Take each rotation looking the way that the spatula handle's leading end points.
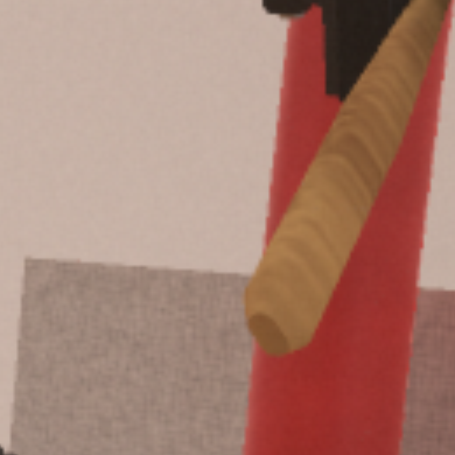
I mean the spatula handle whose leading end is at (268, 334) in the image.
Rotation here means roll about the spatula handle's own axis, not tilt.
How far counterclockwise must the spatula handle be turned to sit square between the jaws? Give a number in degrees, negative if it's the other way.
28.1
